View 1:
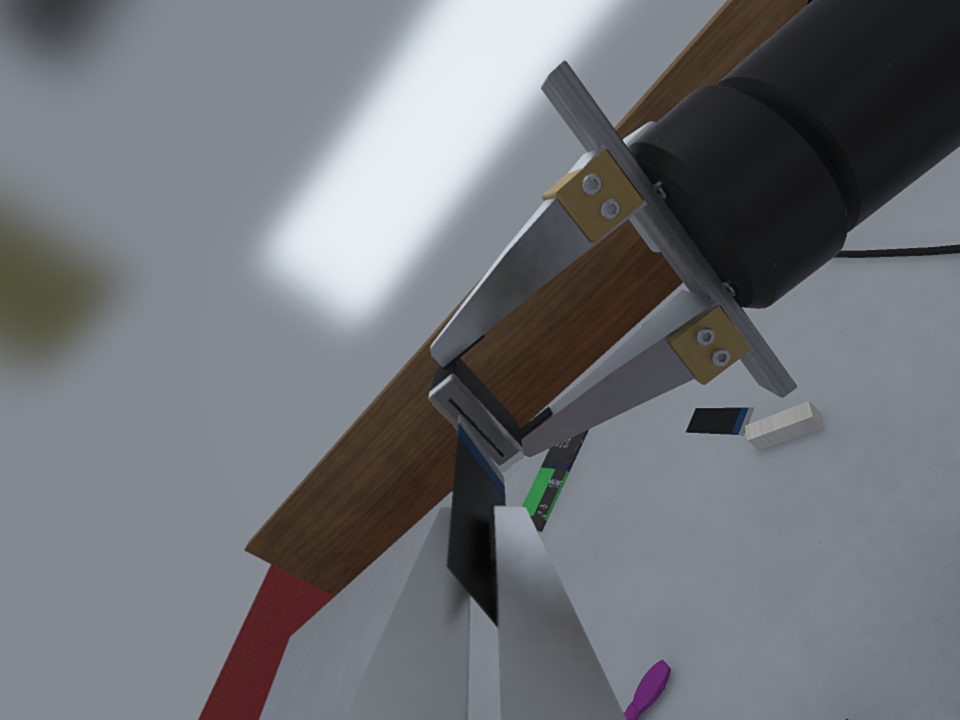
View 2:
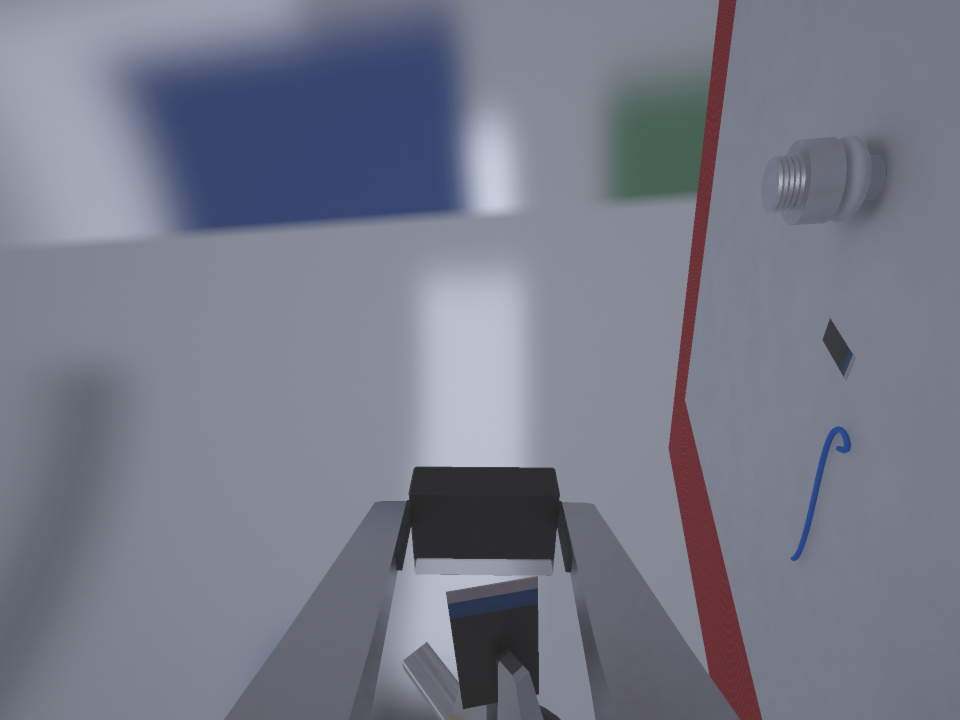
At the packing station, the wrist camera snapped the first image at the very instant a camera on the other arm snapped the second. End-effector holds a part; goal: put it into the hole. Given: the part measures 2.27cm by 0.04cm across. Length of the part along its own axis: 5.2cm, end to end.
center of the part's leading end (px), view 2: (492, 584)
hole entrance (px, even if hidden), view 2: (483, 560)
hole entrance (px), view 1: (477, 428)
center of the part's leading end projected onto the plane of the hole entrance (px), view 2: (492, 560)
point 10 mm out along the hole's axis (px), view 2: (483, 589)
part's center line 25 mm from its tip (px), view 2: (497, 646)
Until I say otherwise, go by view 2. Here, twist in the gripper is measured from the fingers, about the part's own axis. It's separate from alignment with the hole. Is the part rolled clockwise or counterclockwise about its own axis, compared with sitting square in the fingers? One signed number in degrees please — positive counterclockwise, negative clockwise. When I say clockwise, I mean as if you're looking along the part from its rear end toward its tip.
31
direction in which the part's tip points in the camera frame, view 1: [0.00, -0.38, 0.92]
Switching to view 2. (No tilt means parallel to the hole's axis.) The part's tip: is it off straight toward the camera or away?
Toward, by 3°.
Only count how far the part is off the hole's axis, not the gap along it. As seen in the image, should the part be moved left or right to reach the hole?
Left
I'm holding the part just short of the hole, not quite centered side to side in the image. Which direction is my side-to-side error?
Rightward.
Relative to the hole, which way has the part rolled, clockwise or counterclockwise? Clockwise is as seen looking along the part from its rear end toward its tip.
clockwise
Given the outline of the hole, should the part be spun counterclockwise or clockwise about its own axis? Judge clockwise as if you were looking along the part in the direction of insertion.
counterclockwise
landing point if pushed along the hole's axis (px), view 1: (481, 433)
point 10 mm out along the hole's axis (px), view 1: (476, 445)
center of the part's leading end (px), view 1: (481, 447)
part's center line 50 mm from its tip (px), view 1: (482, 599)
